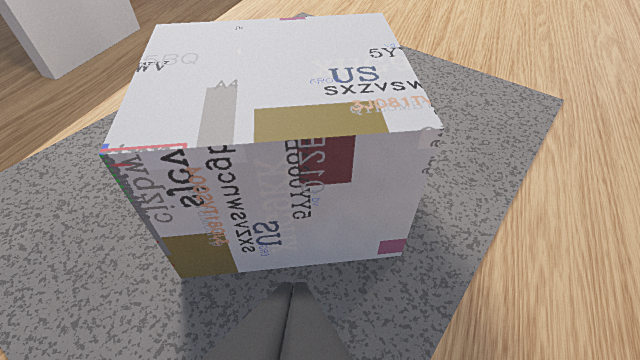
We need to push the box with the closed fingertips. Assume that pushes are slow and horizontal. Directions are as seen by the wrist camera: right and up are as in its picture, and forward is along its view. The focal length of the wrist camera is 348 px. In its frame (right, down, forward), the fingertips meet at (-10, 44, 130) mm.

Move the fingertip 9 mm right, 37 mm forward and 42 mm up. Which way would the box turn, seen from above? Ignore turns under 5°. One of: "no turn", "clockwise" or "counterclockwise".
counterclockwise
